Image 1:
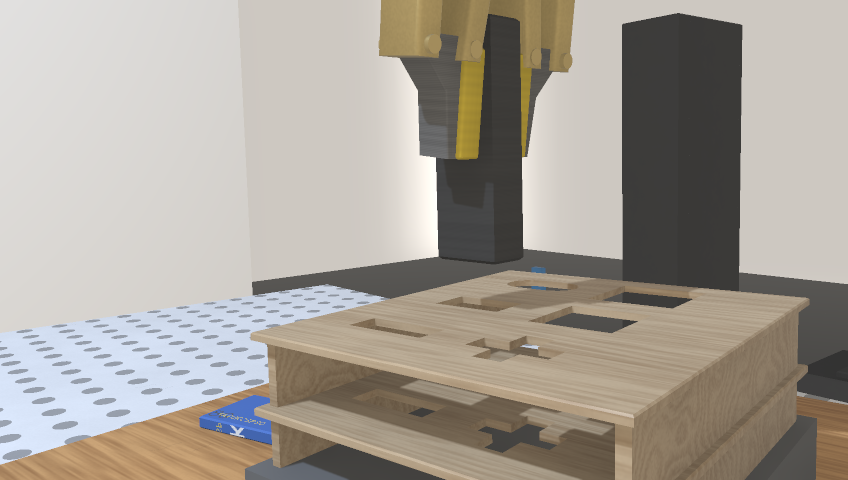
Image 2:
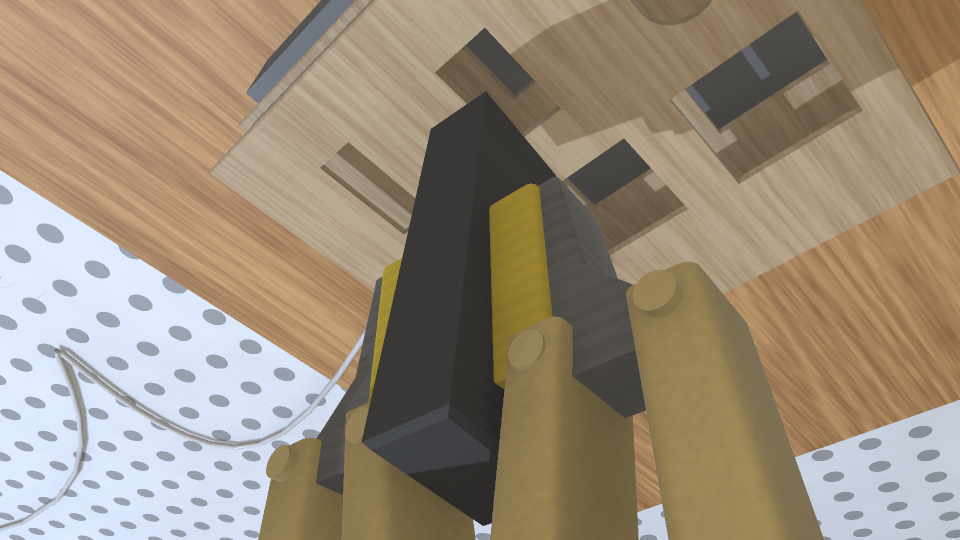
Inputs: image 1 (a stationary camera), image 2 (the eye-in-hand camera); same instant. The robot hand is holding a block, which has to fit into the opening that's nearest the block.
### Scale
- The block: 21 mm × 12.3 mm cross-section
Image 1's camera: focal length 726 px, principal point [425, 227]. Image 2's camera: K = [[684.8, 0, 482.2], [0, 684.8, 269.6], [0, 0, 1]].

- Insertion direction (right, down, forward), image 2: [0.06, -0.67, 0.74]
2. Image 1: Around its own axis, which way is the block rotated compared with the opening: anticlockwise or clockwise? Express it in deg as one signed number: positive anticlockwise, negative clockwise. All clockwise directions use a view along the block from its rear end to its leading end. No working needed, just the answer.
-5
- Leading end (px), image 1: [480, 259]
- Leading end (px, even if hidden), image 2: [494, 150]
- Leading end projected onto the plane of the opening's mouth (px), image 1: [481, 306]
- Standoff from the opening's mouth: 13.5 mm
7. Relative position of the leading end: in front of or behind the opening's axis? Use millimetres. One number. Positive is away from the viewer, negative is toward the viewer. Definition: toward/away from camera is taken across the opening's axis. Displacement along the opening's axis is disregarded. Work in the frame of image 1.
-4.5
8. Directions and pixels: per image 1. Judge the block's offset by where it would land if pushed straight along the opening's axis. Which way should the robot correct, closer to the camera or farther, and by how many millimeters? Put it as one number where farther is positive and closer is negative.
+4.5 mm
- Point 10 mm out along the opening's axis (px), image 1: [477, 269]
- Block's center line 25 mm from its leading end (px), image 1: [478, 170]
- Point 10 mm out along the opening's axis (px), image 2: [496, 117]
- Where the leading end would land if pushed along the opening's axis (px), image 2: [498, 112]
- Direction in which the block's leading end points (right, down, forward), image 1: [0.03, 1.00, 0.09]
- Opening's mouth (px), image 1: [478, 303]
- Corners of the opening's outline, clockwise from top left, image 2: [434, 72], [484, 27], [561, 108], [511, 146]
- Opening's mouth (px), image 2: [499, 90]
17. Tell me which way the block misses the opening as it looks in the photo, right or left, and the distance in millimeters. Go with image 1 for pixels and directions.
Right, 0.8 millimeters
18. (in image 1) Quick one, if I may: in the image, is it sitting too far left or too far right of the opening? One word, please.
right
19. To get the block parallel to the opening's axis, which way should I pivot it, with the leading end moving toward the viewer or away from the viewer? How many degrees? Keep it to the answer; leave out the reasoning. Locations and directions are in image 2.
0 deg
